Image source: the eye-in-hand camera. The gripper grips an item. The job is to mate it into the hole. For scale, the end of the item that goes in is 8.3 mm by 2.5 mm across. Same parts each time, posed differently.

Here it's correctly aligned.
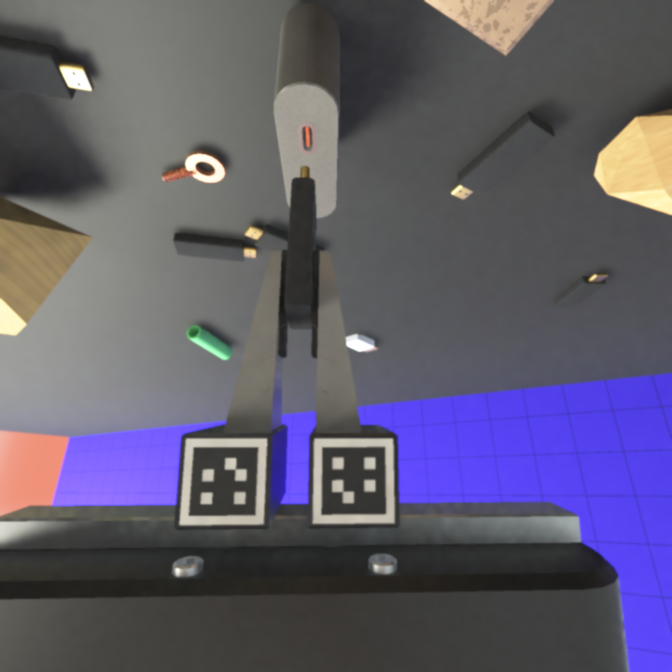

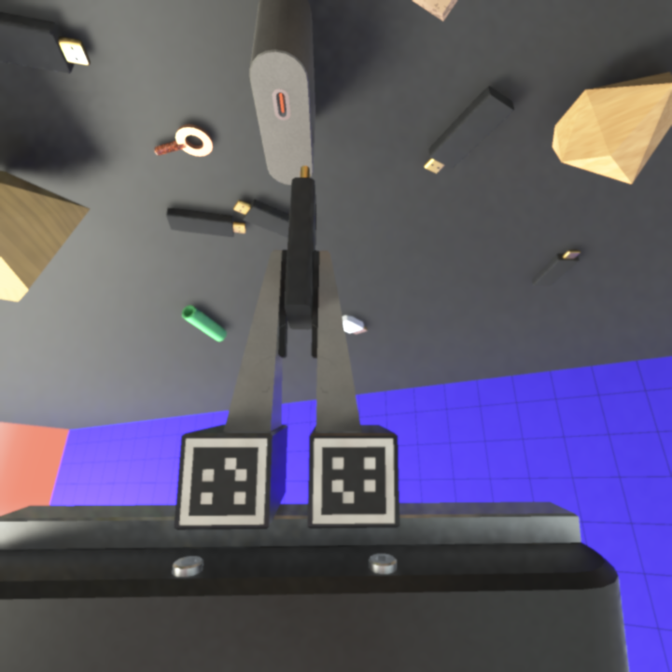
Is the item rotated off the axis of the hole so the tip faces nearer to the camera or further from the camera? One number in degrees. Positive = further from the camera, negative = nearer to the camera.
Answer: 0
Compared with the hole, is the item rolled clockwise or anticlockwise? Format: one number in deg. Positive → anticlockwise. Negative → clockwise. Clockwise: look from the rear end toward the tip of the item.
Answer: 0
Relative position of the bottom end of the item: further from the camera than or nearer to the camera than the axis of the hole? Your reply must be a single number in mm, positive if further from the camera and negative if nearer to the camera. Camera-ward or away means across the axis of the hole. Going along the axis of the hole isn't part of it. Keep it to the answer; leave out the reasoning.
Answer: -6.8
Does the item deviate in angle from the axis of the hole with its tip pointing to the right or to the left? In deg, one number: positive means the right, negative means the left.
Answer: 0
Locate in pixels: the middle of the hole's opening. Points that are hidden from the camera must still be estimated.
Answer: (281, 105)
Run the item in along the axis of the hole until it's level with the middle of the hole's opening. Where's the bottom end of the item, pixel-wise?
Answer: (309, 89)
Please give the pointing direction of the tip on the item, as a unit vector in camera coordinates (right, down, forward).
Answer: [-0.01, -0.93, 0.38]

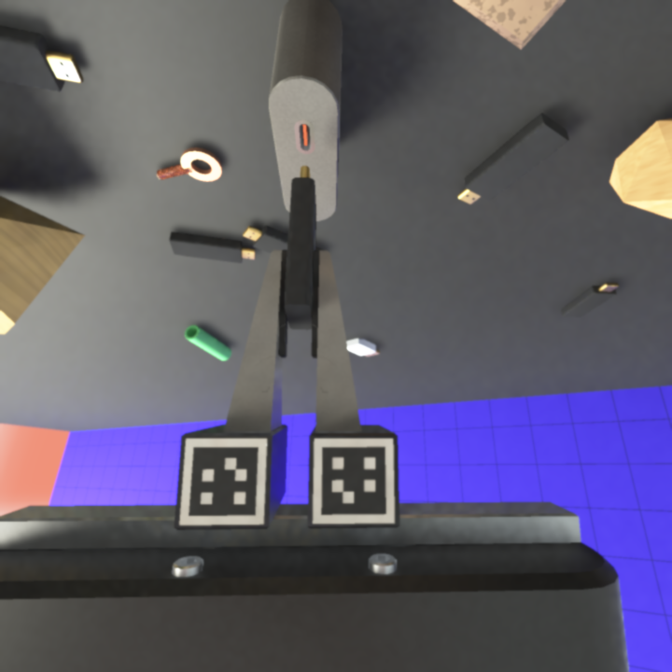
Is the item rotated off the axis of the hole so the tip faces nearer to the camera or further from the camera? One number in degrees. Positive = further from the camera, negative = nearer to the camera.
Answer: 0
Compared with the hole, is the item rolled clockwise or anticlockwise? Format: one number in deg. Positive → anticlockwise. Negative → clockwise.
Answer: 0
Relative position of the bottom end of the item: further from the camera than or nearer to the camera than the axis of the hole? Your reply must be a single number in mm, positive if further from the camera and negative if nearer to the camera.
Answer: 5.2
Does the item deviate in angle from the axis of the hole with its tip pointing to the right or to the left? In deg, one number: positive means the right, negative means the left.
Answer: -1
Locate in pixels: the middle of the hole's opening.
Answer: (305, 137)
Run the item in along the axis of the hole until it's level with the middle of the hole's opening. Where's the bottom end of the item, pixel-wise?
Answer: (307, 153)
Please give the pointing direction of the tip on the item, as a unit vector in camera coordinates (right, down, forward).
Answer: [-0.01, -0.93, 0.38]

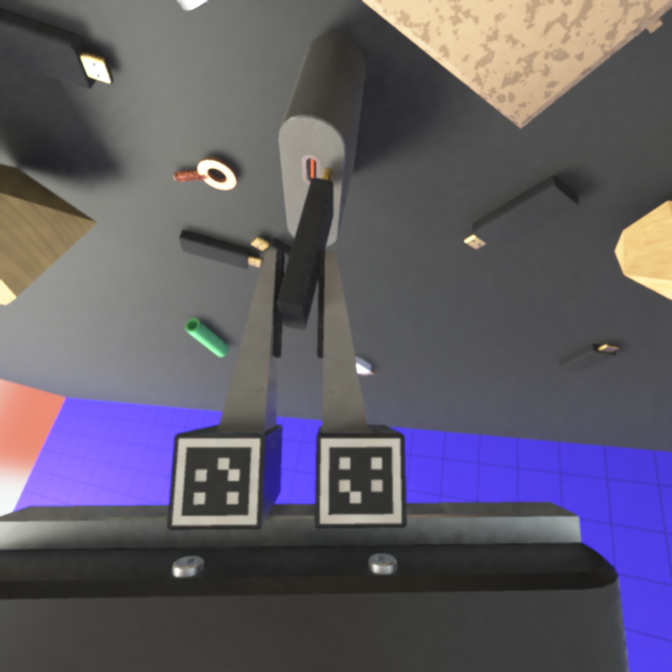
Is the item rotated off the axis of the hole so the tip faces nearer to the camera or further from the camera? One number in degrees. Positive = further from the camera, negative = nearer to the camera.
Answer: -1
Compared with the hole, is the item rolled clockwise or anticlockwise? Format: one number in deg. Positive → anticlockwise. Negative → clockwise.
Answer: 2
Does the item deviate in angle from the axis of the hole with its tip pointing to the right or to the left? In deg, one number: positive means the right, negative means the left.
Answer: 0
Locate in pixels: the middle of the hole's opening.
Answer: (311, 170)
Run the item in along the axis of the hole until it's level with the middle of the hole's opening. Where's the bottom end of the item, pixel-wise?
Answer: (329, 175)
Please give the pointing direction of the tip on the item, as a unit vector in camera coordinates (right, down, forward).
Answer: [0.18, -0.91, 0.38]

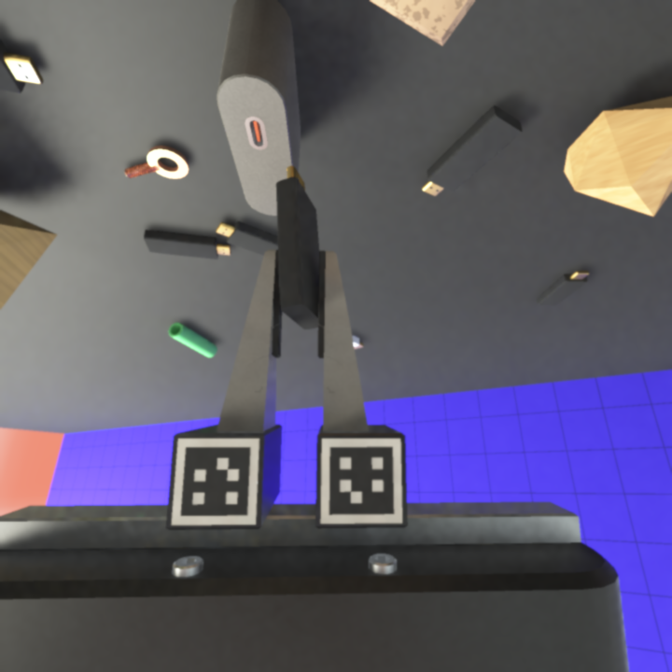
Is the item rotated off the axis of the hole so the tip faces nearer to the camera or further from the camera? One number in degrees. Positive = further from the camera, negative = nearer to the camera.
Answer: 1
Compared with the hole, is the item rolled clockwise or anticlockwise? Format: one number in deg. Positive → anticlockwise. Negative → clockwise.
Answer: 20
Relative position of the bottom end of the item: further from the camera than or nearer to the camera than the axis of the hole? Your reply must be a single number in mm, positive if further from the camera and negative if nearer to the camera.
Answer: 0.2
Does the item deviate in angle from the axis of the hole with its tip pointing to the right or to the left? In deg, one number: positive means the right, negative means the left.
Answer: -5
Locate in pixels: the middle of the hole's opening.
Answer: (256, 133)
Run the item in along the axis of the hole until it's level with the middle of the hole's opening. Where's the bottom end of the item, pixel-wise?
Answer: (297, 141)
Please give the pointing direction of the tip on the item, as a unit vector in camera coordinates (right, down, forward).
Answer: [-0.09, -0.93, 0.37]

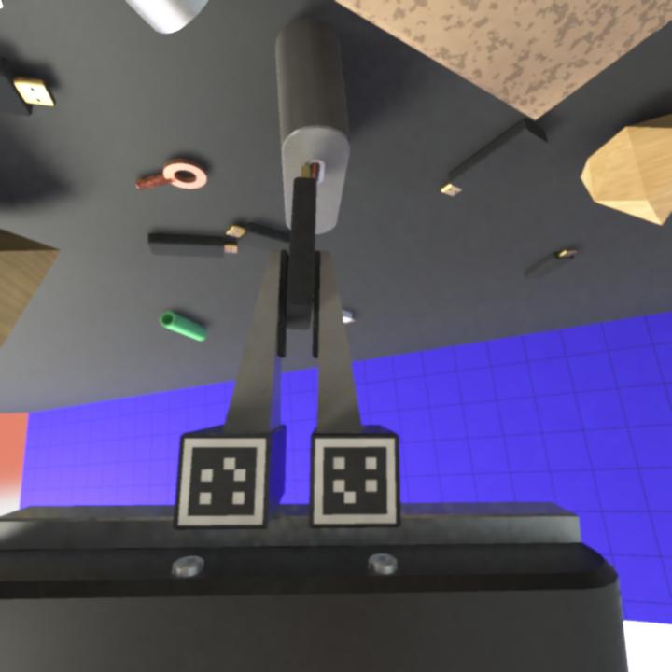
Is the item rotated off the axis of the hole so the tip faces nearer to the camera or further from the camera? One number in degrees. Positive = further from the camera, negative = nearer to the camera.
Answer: 8
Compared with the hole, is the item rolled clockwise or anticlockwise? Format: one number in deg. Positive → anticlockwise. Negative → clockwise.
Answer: -1
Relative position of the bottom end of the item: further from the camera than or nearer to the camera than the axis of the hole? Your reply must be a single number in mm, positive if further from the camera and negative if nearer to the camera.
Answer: 0.5
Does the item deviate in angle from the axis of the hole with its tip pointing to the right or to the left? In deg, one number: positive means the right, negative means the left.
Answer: 5
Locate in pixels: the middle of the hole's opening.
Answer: (314, 172)
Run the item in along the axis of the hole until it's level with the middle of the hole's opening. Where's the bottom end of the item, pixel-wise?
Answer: (305, 174)
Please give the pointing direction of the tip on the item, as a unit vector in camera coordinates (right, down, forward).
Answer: [-0.01, -0.93, 0.38]

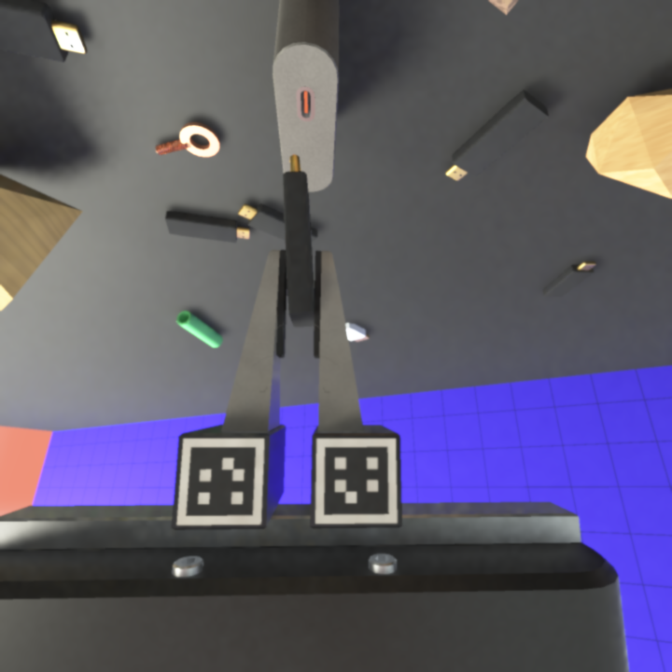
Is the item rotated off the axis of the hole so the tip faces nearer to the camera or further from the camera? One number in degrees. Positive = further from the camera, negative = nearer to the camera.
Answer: -9
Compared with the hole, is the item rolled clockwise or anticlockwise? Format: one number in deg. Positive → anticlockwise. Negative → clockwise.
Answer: 2
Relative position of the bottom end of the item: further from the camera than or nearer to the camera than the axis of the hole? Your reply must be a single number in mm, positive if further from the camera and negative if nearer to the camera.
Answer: -0.2
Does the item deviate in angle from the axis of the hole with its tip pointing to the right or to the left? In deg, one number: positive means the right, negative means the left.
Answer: -5
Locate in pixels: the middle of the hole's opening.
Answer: (305, 104)
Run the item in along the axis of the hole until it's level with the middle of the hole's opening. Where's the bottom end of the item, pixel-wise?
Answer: (299, 103)
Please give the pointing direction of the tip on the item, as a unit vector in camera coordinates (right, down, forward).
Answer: [-0.07, -0.97, 0.22]

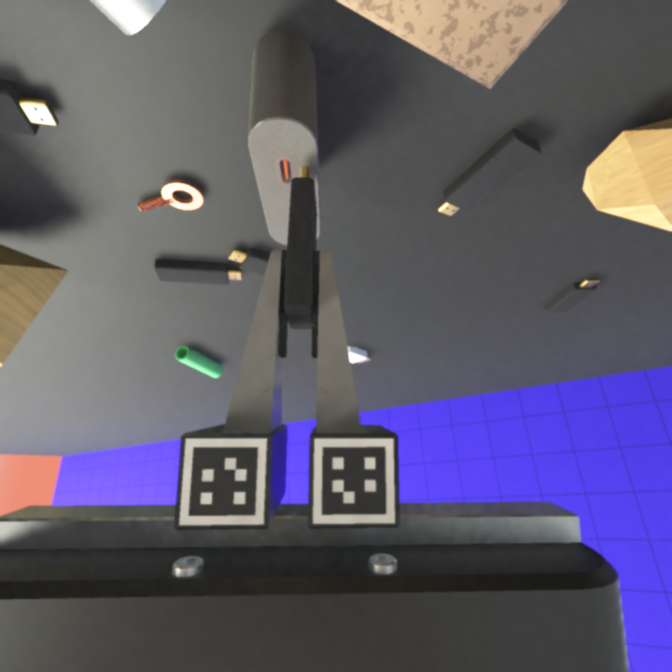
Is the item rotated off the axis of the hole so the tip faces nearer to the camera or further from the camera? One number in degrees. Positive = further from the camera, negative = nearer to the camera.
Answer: 0
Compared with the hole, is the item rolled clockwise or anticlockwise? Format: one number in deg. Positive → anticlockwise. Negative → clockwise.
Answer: 1
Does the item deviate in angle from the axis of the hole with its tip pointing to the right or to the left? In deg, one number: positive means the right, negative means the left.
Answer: 3
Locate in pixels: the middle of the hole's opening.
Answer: (285, 171)
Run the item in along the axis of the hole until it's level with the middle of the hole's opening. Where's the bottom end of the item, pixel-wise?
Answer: (305, 172)
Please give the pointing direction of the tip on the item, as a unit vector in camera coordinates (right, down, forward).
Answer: [-0.01, -0.93, 0.38]
